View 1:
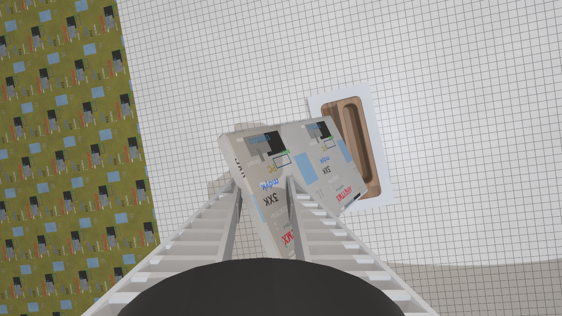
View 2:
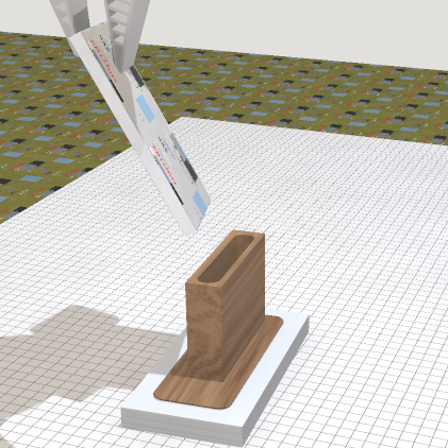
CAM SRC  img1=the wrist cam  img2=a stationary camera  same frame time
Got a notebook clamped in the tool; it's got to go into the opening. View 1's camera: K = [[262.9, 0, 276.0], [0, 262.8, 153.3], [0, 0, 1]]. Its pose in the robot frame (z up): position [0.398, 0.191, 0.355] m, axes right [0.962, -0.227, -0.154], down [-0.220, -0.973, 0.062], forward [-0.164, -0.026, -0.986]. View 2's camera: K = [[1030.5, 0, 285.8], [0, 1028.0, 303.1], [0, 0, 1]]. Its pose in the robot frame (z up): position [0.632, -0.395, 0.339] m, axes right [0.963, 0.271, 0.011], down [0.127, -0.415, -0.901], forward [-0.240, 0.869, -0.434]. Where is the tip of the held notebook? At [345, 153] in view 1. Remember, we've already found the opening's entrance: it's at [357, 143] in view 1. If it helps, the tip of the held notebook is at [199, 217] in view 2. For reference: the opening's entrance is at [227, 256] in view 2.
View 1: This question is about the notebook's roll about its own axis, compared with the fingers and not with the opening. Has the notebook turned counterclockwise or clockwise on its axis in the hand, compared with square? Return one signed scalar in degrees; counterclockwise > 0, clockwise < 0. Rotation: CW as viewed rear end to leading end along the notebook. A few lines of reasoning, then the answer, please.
Across its leading end, its midline runs from [327, 117] to [364, 190]
Square in the fingers, that would run from [349, 112] to [341, 191]
So it's rolled about 34° counterclockwise
=> 34
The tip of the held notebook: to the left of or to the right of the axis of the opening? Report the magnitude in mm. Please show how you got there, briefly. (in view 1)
Leading end at [345, 153], opening at [357, 143]
Gap along the axis ≈ 26.4 mm
Pushed straight in, it lands at [342, 151]
Its miss has a component of 15.2 px left
Scale that way ≈ 1.02 px/mm
Offset = 15.2 / 1.02 = 14.9 mm
=> left, 14.9 mm
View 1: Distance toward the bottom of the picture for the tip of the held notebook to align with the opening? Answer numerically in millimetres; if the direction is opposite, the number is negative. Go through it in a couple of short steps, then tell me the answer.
Leading end at [345, 153], opening at [357, 143]
Gap along the axis ≈ 26.4 mm
Pushed straight in, it lands at [342, 151]
Its miss has a component of 8.3 px toward the bottom of the picture
Scale that way ≈ 0.99 px/mm
Offset = 8.3 / 0.99 = 8.4 mm
=> -8.4
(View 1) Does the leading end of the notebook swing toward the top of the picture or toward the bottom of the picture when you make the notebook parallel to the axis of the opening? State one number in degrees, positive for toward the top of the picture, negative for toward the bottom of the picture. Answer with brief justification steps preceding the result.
Leading end at [345, 153]
50 mm back along its center line: [319, 165]
If it were straight, that would be at [352, 157]
The difference has a component of 9.5 px toward the bottom of the picture
At about 1.34 px/mm, that's 9.5 / 1.34 = 7.1 mm
Its rear end leans asin(7.1 / 50) = 8° that way, so its leading end points toward the top of the picture
=> -8
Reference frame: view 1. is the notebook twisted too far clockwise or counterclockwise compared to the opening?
counterclockwise
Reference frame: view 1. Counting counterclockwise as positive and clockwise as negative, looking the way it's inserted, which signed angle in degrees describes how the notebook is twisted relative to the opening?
15°
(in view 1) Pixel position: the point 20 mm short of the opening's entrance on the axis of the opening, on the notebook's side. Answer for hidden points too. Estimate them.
[361, 144]
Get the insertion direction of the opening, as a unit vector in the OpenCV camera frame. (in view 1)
[0.15, -0.06, 0.99]
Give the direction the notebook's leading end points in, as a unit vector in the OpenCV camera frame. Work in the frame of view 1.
[0.60, -0.19, 0.78]
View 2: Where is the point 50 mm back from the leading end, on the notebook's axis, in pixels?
[158, 147]
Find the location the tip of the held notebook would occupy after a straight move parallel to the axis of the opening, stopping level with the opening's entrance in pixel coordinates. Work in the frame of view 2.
[200, 256]
